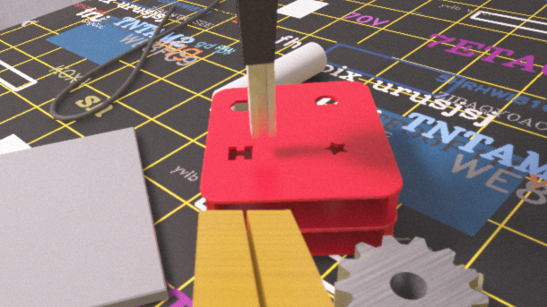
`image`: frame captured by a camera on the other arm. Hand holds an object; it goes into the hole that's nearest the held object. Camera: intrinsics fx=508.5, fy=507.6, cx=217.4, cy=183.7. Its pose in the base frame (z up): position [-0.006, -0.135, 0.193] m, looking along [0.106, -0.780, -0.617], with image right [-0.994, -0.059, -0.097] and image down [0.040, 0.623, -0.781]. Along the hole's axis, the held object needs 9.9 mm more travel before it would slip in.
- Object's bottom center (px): [262, 131]
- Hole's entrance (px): [240, 152]
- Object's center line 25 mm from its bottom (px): [260, 69]
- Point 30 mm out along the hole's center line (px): [234, 83]
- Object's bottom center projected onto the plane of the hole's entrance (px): [264, 152]
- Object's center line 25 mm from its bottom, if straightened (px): [259, 70]
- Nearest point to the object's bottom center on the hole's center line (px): [238, 131]

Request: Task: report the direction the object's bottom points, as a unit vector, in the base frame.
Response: [0.00, 0.02, -1.00]

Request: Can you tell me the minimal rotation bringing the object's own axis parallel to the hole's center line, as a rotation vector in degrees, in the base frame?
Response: [-1, 0, 0]

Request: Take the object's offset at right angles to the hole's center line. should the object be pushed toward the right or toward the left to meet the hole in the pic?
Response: toward the left

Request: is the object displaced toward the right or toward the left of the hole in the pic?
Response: toward the right

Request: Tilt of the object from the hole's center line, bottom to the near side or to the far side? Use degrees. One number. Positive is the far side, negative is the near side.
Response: -1

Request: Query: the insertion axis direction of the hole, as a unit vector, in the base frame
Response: [0.00, 0.00, -1.00]

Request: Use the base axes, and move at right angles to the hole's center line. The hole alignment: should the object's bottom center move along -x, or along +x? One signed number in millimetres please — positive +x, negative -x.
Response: 9.2

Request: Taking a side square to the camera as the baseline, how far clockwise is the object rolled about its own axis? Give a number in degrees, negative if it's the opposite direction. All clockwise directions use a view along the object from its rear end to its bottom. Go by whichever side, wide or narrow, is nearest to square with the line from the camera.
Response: -5
